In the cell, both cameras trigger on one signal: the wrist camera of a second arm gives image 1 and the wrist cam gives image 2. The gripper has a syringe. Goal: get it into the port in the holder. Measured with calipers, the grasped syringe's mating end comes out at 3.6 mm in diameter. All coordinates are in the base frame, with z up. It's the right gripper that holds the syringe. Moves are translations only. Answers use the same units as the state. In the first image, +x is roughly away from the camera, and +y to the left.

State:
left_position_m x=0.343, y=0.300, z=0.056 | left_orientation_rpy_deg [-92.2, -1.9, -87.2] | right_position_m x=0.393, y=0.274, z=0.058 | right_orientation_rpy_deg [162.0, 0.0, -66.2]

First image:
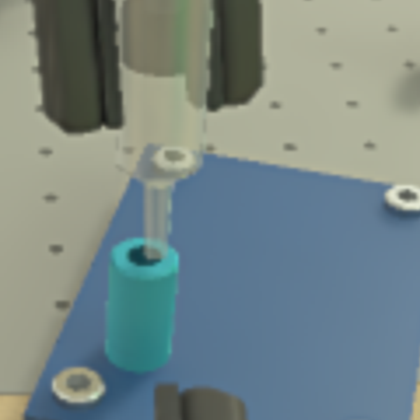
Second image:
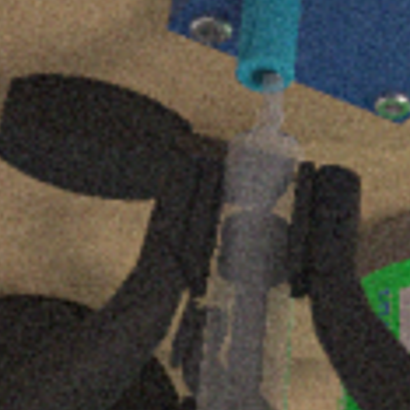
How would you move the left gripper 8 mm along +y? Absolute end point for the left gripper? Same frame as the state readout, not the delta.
x=0.343, y=0.308, z=0.056

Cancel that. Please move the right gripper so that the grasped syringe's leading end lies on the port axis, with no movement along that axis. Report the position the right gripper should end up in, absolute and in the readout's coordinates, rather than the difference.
x=0.393, y=0.275, z=0.058
